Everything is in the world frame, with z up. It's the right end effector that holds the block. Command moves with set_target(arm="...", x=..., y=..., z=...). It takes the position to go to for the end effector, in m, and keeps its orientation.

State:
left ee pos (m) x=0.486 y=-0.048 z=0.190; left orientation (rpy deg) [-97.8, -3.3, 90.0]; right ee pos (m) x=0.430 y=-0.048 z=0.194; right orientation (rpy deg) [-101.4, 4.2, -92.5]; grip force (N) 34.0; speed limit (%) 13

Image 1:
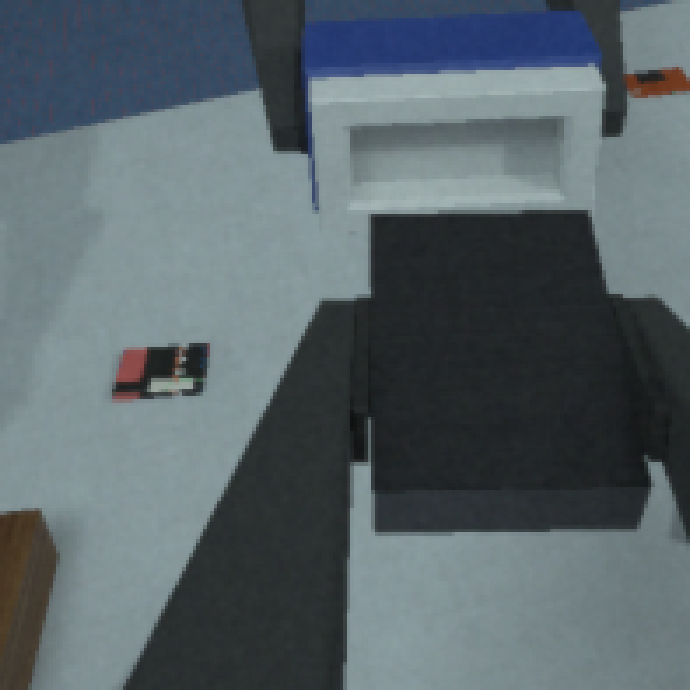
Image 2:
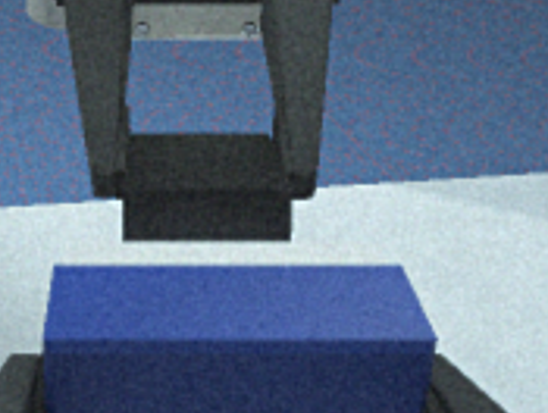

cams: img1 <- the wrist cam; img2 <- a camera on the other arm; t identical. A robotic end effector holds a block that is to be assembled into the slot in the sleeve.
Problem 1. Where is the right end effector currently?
x=0.430 y=-0.048 z=0.194
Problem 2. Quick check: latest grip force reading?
34.0 N
